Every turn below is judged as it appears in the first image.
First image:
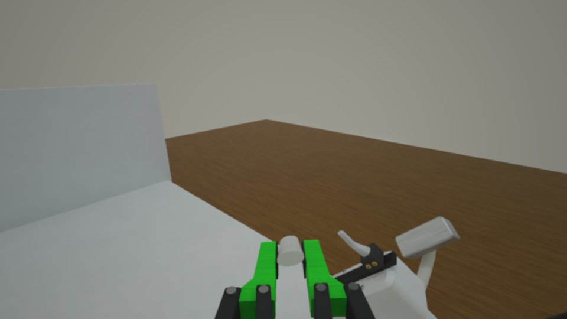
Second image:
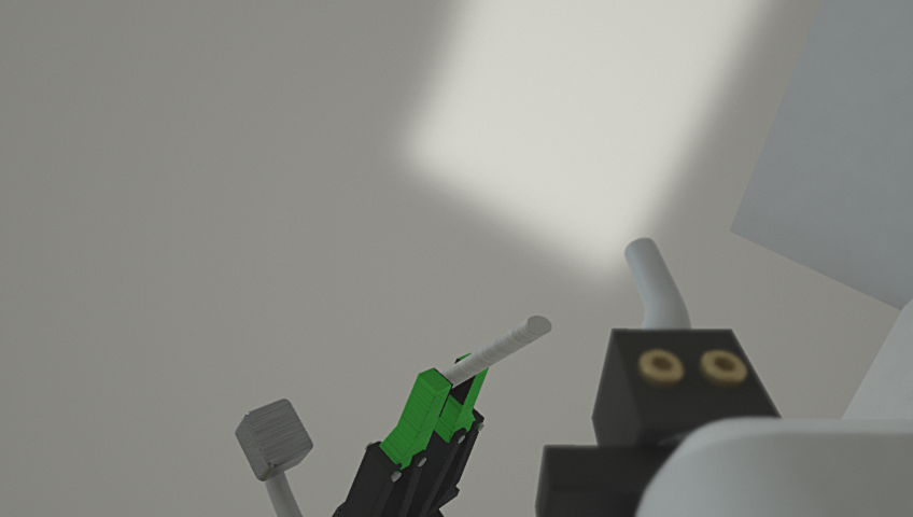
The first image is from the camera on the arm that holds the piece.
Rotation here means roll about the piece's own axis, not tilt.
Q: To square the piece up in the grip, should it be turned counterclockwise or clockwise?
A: Clockwise
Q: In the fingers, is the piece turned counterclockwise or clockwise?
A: Counterclockwise
